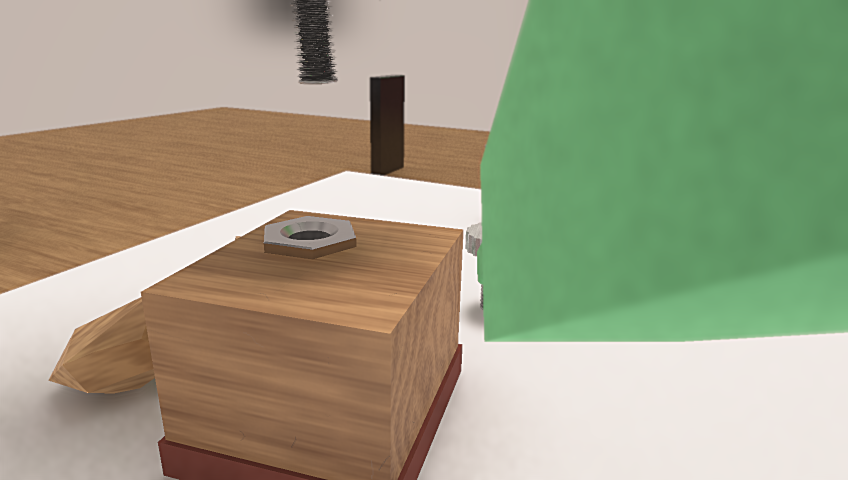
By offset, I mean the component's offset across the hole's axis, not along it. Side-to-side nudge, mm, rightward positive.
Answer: -4 mm
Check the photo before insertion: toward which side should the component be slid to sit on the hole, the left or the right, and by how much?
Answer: The left, 4 mm
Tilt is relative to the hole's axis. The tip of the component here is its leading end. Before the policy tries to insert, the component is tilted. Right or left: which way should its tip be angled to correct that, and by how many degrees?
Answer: Left, 2.7 degrees
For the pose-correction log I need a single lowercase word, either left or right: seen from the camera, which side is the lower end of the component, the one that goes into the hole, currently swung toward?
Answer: right
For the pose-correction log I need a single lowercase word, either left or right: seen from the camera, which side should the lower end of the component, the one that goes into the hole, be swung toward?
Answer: left
